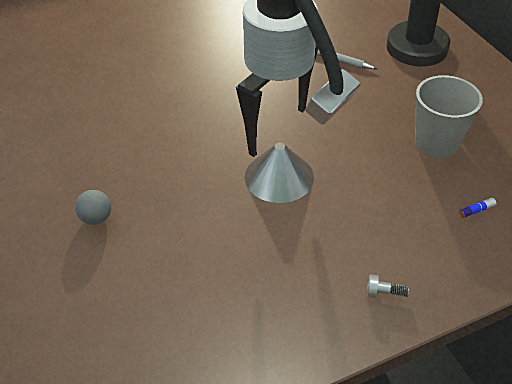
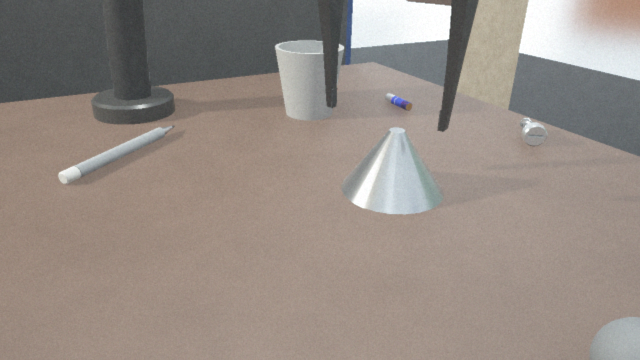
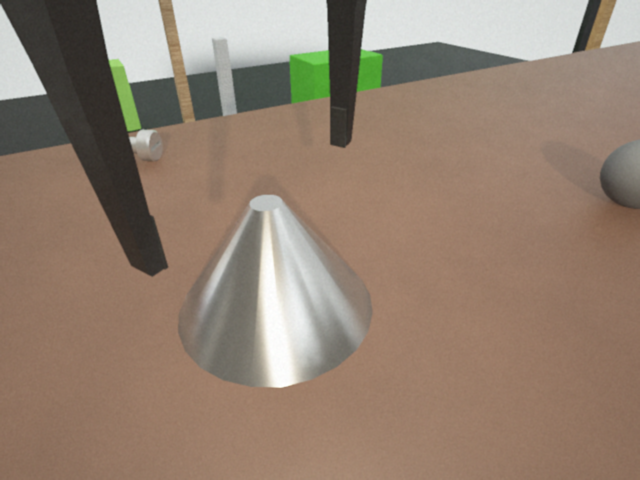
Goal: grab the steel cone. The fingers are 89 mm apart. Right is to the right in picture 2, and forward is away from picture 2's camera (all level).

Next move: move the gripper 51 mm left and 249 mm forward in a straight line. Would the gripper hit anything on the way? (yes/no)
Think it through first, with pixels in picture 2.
Path of the gripper's tip: [383, 117] to [318, 51]
Height above the table: 63 mm to 63 mm
After 133 mm, a finger hits the cup at [302, 53].
Answer: yes
